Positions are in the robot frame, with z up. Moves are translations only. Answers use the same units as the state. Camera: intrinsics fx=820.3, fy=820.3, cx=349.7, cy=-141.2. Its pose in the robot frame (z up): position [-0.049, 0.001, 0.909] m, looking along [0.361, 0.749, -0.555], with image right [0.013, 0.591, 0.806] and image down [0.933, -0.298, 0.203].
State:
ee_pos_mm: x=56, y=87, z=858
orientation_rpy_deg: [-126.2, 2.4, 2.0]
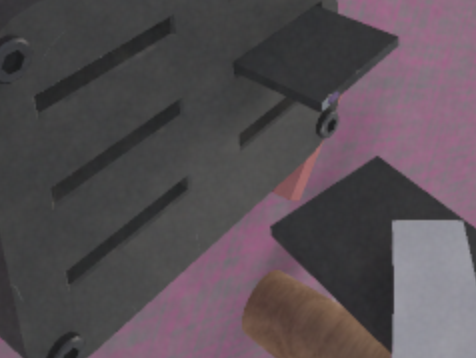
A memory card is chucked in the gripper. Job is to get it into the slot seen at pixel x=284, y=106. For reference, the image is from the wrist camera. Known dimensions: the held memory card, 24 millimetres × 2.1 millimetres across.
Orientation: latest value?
[-126.2, 2.4, 2.0]
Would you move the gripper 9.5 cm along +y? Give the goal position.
x=56, y=182, z=858
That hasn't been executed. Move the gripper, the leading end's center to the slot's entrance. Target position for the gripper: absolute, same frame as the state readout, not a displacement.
x=54, y=99, z=838
